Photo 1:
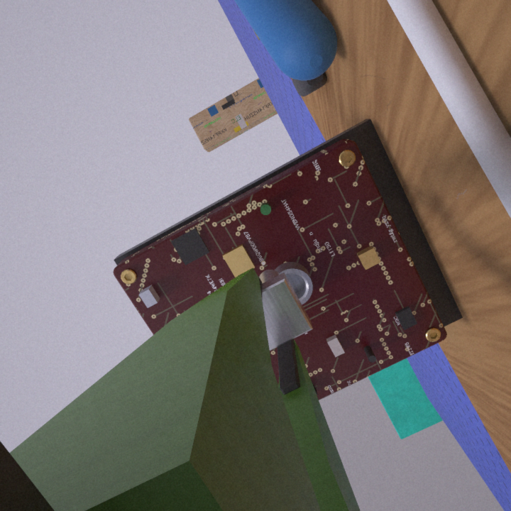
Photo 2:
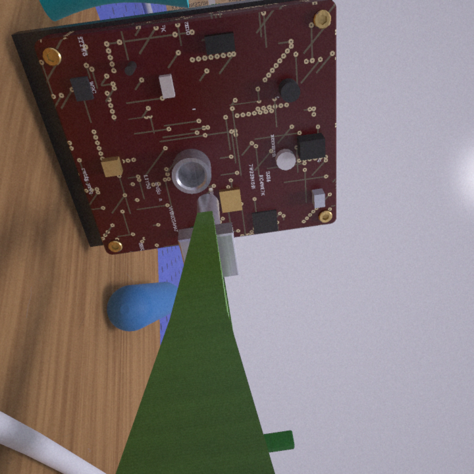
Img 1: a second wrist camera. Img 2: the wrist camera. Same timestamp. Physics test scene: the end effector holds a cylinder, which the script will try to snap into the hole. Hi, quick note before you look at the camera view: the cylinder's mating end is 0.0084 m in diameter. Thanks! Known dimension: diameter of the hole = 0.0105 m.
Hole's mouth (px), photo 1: x=292, y=288
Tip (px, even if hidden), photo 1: x=270, y=280
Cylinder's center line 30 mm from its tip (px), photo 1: x=271, y=310
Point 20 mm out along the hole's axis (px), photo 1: x=296, y=308
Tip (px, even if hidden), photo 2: x=207, y=202
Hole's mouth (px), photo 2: x=191, y=176
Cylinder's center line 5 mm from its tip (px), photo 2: x=207, y=209
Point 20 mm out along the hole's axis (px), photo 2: x=190, y=200
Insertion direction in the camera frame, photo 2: [-0.08, -0.54, 0.84]
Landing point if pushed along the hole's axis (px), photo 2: x=207, y=194
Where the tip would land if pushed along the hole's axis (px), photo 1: x=269, y=274
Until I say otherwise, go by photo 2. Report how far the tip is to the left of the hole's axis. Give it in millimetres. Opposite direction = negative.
-6.2
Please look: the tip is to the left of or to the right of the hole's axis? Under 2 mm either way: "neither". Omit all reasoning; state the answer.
Right
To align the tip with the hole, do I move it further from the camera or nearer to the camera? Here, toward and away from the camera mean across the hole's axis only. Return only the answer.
Nearer
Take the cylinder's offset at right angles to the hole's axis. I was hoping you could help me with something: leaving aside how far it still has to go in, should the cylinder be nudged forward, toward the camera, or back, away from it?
forward
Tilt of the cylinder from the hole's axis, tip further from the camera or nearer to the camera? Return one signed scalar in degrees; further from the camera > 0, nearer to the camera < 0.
-1
